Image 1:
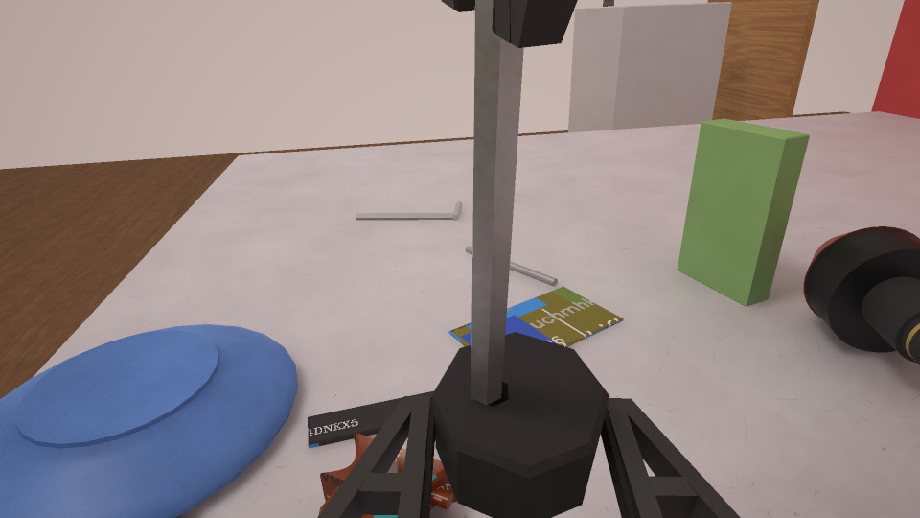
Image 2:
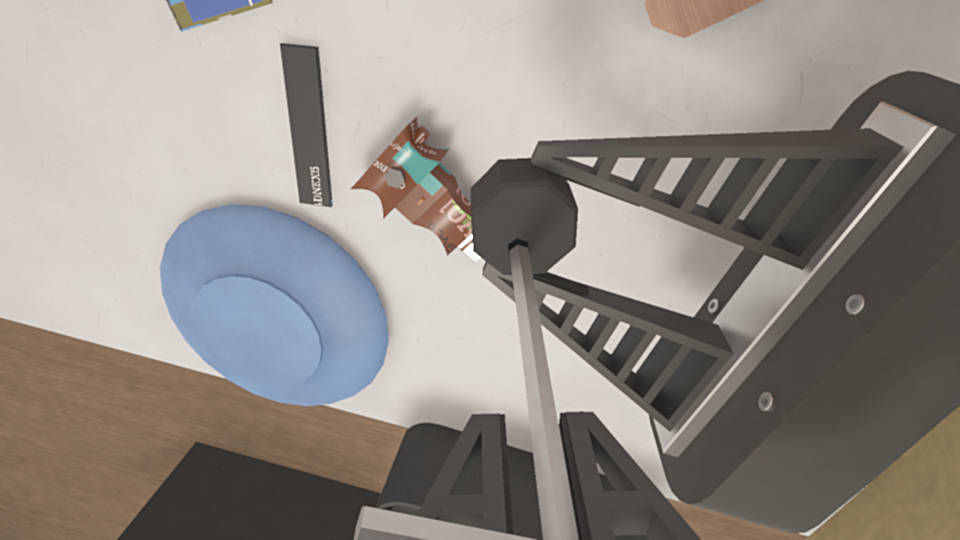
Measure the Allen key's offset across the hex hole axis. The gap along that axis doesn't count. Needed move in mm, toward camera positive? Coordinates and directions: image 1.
-1 mm

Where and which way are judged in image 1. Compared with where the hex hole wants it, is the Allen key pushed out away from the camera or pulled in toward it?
Pulled in

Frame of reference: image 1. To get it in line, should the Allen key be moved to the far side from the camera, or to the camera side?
To the far side from the camera, 1 mm.

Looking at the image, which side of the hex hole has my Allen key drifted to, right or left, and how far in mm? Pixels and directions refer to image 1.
Left, 1 mm

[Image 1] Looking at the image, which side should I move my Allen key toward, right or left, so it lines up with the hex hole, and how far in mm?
Right, 1 mm
